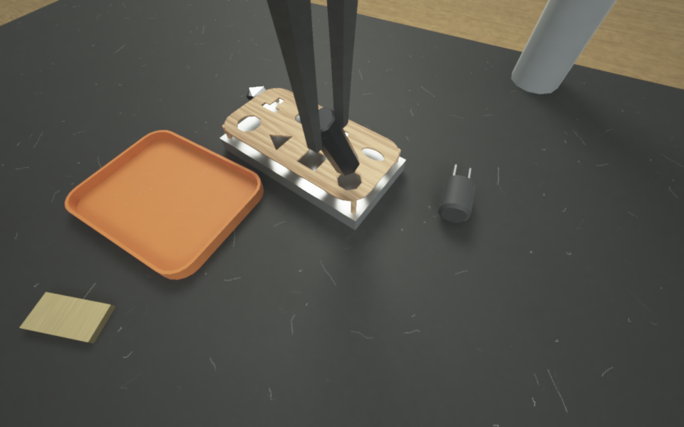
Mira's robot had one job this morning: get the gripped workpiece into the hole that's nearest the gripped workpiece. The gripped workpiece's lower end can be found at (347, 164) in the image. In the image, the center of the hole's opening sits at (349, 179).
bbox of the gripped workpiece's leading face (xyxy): [337, 155, 358, 174]
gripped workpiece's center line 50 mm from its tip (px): (320, 121)
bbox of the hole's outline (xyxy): [337, 170, 361, 189]
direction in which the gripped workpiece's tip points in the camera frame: [0.33, 0.39, 0.86]
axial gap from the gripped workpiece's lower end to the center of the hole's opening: 16.3 mm
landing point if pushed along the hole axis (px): (347, 178)
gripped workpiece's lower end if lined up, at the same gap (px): (349, 166)
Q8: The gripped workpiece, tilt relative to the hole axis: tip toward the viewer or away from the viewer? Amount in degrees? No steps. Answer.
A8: away, 8.5°
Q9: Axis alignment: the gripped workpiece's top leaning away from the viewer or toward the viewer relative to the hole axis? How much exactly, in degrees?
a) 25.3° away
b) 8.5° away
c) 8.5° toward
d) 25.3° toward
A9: c
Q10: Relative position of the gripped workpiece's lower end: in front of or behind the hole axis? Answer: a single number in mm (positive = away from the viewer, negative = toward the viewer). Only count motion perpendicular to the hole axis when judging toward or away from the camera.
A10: 1.0
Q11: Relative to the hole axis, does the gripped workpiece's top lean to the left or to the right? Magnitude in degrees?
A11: left, 19.2°
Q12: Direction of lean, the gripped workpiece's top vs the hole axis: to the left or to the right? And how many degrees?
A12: left, 19.2°
